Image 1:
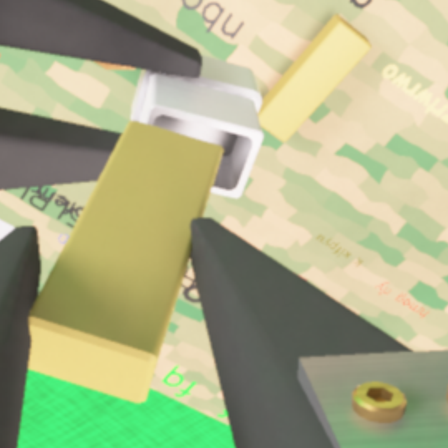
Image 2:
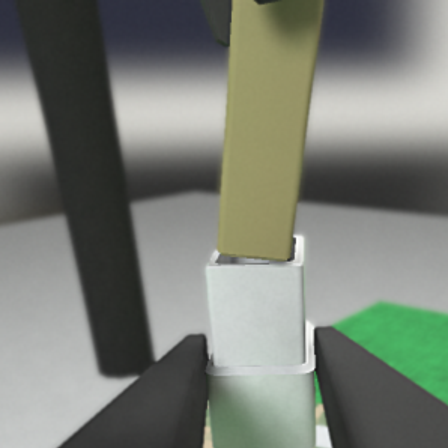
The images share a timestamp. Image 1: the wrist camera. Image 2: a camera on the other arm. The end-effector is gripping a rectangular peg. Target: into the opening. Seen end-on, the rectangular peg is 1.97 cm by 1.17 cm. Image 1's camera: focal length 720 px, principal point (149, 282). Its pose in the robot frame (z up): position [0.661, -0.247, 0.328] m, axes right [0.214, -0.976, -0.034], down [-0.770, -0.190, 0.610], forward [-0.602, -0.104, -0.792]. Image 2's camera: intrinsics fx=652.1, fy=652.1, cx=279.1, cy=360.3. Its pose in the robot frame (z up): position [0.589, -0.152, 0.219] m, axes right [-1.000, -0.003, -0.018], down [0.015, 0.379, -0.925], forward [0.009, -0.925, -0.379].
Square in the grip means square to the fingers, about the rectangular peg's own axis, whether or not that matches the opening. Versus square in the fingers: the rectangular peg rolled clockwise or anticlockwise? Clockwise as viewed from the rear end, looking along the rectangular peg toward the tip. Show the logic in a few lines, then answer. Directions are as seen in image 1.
Across its tip, its midline runs from (129, 141) to (214, 166)
Square in the fingers, that would run from (128, 148) to (215, 159)
So it's rolled about 11° clockwise
Answer: Clockwise

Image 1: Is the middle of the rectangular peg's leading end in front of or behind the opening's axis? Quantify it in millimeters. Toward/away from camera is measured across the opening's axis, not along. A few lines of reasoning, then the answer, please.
Image 1: tip at (171, 154), opening at (196, 154)
Image 2: tip at (254, 236), opening at (258, 249)
Let g be the gap along the axis, d the offset away from image 1's camera, and s the offset to the right in image 1
s ≈ -5.2 mm
In image 1 it looks -0.3 mm out along the axis: 0.44 g + 0.9 d + 0.03 s = -0.3
In image 2 it looks 2.1 mm out along the axis: 0.98 g + 0.05 d + 0.2 s = 2.1
Solving: g = 3.3 mm, d = -1.8 mm
Answer: 1.8 mm in front

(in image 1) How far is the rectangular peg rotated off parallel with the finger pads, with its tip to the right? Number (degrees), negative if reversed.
18

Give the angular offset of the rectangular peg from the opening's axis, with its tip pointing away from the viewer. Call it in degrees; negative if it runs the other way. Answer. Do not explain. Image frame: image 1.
-6

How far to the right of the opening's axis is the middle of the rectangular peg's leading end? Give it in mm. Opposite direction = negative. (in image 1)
-5.2

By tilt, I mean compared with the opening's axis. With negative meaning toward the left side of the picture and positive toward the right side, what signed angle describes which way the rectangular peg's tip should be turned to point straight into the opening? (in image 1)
-13°

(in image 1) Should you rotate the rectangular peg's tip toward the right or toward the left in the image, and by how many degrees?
Toward the left, 13°

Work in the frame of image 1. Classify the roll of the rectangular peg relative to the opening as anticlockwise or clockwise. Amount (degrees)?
3 deg anticlockwise
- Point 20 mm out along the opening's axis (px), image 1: (200, 202)
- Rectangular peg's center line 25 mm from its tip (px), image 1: (141, 228)
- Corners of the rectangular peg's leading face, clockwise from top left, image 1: (133, 121), (220, 146), (208, 186), (125, 161)
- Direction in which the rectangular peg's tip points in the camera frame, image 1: [0.24, -0.66, 0.71]
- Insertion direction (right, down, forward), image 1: [0.02, -0.59, 0.81]
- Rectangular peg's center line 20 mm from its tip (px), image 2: (266, 113)
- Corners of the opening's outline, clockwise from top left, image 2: (228, 238), (296, 236), (294, 261), (213, 264)
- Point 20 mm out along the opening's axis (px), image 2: (252, 130)
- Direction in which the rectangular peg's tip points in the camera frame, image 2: [-0.11, 0.83, 0.54]
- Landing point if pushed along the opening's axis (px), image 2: (255, 256)
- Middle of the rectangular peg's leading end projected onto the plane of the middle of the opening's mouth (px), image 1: (171, 147)
